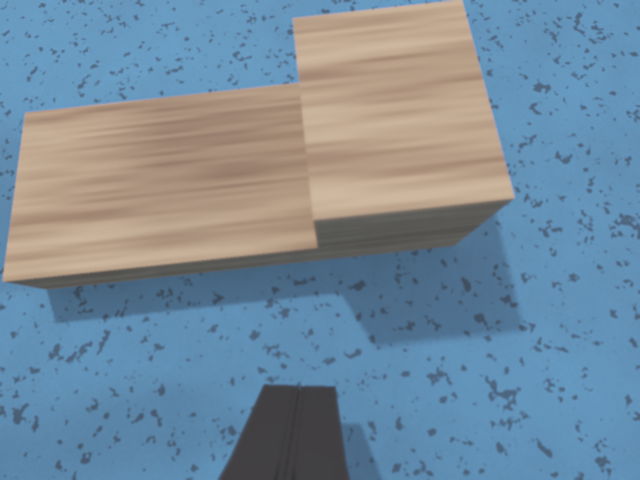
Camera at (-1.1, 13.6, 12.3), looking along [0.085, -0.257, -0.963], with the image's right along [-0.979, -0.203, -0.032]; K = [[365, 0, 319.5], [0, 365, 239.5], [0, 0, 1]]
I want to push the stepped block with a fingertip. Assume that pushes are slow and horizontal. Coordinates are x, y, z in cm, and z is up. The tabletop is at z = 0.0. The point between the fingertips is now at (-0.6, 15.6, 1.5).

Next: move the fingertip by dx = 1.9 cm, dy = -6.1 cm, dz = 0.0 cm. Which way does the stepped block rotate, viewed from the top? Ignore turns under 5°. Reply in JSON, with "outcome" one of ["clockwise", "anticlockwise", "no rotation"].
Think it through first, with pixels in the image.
The push goes from (299, 412) to (284, 195).
In the image, it goes mostly up.
The center of mass is at (282, 164).
The push's line passes through the center of mass.
Pushing up, through the center of mass, slides it with almost no turn.
Answer: {"outcome": "no rotation"}

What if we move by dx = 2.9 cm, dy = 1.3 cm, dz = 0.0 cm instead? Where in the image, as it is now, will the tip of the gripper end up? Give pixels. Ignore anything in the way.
(185, 440)

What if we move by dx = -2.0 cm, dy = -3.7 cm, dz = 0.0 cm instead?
(394, 293)

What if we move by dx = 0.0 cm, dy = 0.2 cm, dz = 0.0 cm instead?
(299, 420)
